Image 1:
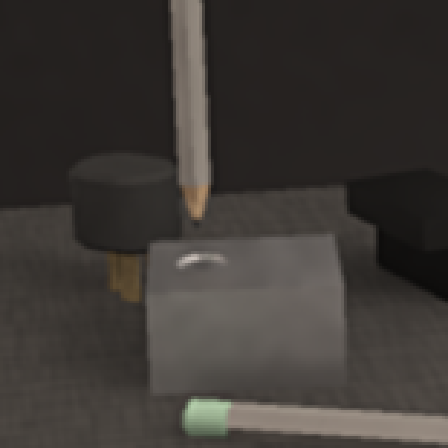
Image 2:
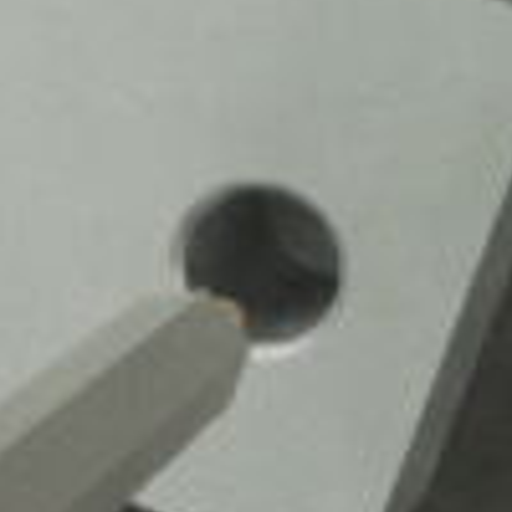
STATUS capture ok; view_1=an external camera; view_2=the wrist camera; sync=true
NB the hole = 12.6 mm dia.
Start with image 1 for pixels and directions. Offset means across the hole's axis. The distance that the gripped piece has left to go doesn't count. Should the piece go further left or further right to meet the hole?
right
